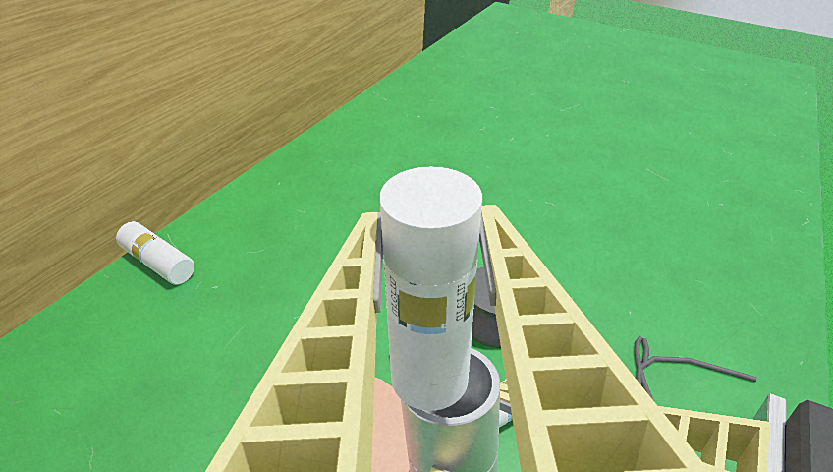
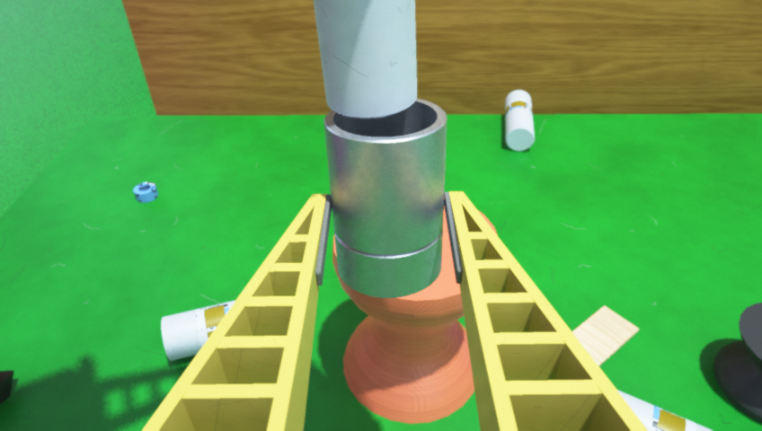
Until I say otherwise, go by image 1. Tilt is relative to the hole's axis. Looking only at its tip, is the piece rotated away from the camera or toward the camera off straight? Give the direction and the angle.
Away from the camera, 4°
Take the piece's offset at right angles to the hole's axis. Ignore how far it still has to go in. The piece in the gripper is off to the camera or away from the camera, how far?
To the camera, 0.6 mm.
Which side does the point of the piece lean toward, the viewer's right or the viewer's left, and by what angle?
The viewer's left, 3°
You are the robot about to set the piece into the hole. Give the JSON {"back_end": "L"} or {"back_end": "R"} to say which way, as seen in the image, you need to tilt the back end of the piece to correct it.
{"back_end": "L"}
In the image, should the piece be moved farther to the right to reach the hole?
Yes
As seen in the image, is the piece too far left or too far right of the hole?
Too far left
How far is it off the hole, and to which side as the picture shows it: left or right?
6.3 mm to the left
